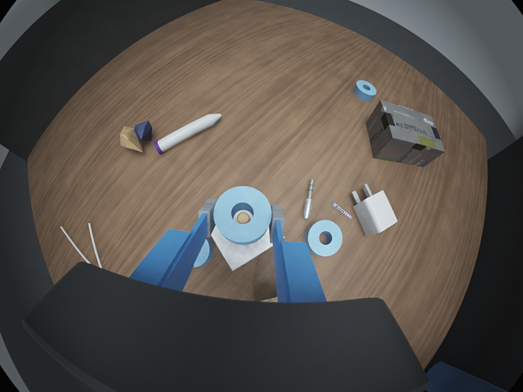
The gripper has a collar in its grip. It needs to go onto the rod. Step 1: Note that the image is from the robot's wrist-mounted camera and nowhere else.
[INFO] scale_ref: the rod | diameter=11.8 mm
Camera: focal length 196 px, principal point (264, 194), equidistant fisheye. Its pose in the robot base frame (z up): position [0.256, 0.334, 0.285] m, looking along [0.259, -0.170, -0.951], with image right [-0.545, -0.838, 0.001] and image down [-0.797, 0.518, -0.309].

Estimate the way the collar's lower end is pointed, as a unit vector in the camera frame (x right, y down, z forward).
[-0.07, 0.36, 0.93]
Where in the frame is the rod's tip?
(243, 218)
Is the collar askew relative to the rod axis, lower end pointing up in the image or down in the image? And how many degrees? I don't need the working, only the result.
Down, 3 deg
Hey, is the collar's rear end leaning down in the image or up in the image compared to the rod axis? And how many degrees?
Up, 3 deg
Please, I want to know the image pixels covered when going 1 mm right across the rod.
1.1
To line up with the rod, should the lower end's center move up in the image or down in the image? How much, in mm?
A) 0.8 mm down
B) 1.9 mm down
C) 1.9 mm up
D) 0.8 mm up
C
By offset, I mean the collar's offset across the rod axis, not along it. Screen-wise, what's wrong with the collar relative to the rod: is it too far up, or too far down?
It's too far down on the screen.
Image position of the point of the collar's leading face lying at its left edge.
(217, 218)
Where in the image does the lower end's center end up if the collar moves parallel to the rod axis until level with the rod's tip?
(243, 220)
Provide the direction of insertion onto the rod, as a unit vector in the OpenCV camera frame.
[0.00, 0.31, 0.95]
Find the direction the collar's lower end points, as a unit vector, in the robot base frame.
[-0.01, 0.09, -1.00]
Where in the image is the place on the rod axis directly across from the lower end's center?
(242, 217)
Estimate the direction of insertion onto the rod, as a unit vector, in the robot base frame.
[0.00, 0.00, -1.00]
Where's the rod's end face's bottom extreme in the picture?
(243, 223)
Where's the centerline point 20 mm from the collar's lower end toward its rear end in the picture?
(242, 213)
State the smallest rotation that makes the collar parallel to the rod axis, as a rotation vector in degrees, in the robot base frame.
[-5, -1, 0]
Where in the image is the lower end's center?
(243, 219)
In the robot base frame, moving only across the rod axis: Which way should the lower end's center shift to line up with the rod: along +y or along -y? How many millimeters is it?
-y, 0.6 mm
